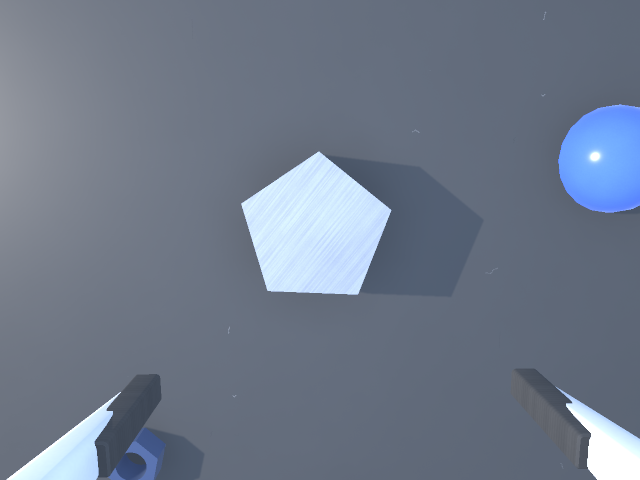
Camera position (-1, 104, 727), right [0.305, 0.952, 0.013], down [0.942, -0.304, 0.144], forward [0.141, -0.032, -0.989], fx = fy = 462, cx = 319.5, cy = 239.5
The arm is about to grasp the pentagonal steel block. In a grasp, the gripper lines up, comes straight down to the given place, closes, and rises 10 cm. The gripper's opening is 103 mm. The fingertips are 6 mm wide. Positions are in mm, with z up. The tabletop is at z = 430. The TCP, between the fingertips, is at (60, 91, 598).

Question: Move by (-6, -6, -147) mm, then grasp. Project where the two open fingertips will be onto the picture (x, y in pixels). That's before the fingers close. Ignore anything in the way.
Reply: (227, 269) and (396, 267)

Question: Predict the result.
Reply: It slips out of the fingers as they lift.
